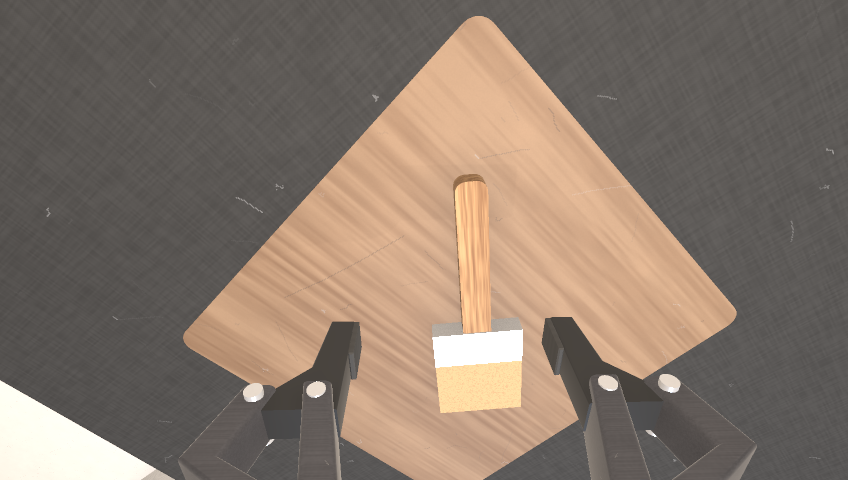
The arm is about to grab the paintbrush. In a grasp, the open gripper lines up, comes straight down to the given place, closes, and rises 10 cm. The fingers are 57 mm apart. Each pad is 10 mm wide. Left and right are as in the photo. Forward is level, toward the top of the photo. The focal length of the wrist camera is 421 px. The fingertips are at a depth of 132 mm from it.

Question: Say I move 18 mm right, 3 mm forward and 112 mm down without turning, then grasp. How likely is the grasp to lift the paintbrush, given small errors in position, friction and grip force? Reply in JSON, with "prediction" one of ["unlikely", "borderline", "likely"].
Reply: {"prediction": "borderline"}
